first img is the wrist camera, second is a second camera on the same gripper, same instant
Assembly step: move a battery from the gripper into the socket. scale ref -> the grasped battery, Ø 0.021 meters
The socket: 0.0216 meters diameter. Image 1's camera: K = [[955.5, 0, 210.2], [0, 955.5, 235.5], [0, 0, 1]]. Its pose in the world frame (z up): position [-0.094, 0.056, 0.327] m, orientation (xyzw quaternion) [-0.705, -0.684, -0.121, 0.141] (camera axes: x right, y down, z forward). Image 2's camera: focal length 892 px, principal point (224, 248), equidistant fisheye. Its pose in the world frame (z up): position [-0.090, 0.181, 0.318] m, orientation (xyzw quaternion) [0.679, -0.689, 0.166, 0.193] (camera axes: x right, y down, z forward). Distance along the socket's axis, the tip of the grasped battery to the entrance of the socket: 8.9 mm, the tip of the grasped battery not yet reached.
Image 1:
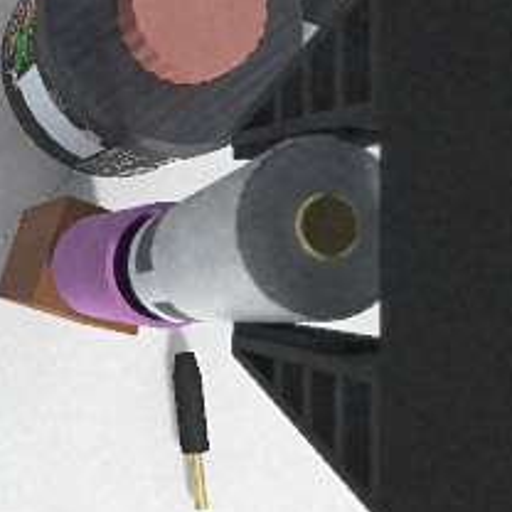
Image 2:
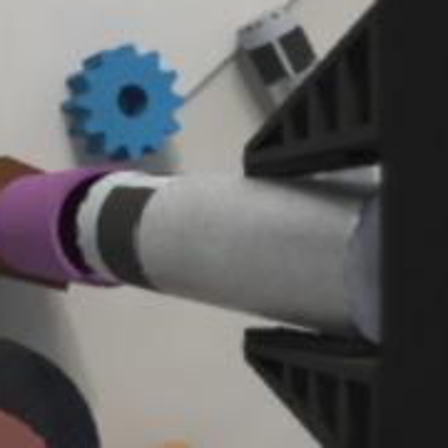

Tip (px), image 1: (184, 264)
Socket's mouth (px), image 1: (167, 265)
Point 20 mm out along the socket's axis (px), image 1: (205, 264)
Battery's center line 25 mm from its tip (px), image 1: (220, 255)
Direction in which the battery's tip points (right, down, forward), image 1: [-0.25, 0.09, 0.96]
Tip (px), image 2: (125, 227)
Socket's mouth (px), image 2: (108, 226)
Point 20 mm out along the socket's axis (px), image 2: (151, 228)
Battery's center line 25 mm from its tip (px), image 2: (200, 237)
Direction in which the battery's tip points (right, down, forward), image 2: [-0.59, -0.09, 0.80]
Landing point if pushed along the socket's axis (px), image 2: (107, 226)
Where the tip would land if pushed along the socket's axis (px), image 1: (169, 265)
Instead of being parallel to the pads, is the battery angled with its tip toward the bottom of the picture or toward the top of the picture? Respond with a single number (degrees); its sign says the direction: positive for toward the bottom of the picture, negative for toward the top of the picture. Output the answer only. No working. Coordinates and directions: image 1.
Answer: +5.1
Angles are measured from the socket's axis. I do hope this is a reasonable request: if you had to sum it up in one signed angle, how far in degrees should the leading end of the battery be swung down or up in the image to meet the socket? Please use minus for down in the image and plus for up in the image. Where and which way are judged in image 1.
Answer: +3.2°
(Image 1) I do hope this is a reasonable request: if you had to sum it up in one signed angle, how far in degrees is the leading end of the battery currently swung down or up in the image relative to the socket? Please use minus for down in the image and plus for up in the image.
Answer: -3.2°
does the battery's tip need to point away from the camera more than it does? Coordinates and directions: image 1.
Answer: no
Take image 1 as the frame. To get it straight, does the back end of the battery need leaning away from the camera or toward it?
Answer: Away from the camera
